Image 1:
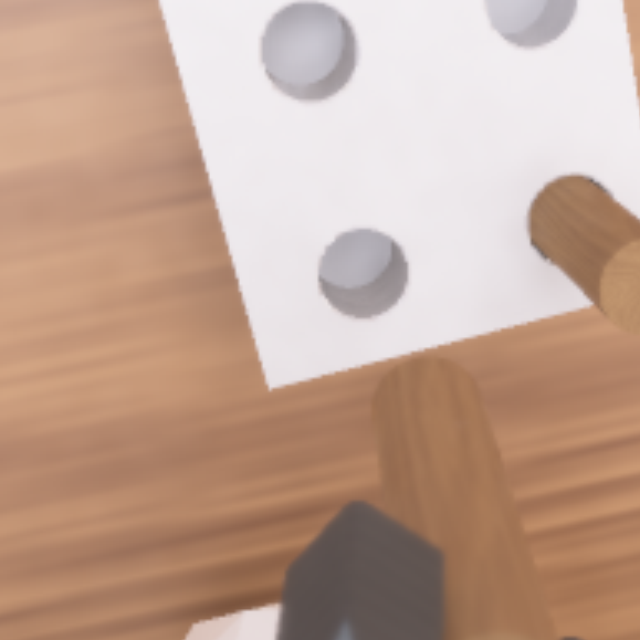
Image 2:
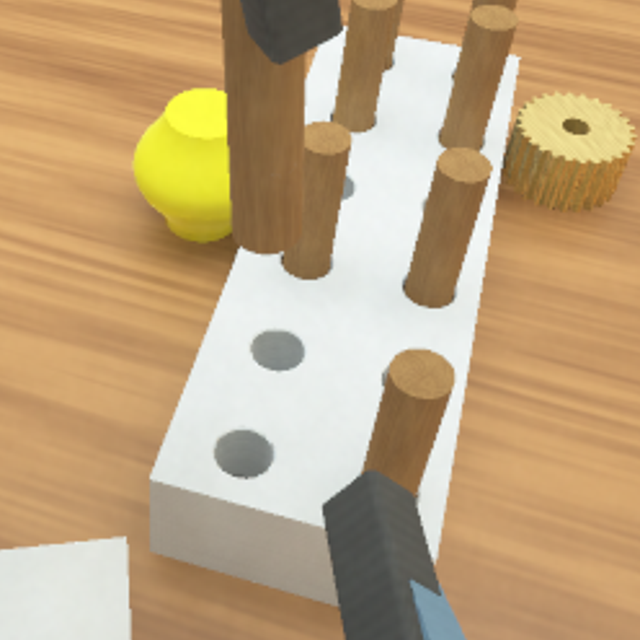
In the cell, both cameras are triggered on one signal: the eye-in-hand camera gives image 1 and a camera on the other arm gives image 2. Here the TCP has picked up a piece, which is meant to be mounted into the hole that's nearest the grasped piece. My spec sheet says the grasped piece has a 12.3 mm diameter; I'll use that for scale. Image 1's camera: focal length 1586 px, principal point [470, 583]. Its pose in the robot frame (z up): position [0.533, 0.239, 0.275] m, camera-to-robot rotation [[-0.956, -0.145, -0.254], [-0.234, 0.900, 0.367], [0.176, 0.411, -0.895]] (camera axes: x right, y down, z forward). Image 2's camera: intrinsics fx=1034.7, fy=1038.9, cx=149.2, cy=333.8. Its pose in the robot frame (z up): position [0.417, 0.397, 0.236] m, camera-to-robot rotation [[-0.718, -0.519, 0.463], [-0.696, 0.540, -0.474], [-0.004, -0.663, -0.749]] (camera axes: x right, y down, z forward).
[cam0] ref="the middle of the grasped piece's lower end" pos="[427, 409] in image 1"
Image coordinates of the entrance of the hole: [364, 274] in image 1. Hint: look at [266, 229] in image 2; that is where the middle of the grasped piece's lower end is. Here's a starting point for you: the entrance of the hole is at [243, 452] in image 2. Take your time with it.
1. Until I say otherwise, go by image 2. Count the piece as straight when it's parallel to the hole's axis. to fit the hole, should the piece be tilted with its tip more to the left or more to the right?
left
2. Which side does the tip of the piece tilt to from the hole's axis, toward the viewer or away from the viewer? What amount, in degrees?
2° away
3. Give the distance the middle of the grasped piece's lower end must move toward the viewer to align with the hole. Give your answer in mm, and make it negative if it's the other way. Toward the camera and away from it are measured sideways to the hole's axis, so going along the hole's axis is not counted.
1.1
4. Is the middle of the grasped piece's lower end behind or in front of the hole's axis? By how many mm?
1.1 mm behind
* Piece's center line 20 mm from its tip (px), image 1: [445, 487]
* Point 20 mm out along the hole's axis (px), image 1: [381, 309]
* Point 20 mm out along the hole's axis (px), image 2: [250, 396]
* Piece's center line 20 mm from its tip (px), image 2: [265, 140]
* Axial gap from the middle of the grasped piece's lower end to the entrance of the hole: 66.0 mm
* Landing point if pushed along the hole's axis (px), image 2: [243, 448]
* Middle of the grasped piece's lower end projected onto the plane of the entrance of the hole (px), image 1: [359, 268]
